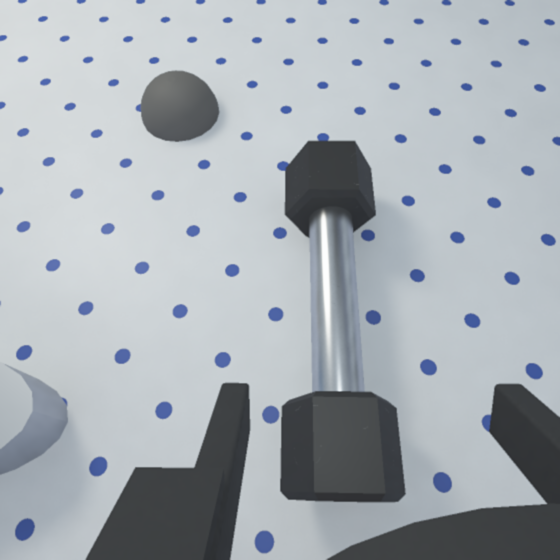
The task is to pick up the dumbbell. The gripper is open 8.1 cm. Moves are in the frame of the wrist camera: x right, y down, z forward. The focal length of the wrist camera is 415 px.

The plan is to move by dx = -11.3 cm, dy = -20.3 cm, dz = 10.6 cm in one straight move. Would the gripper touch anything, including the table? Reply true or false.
false
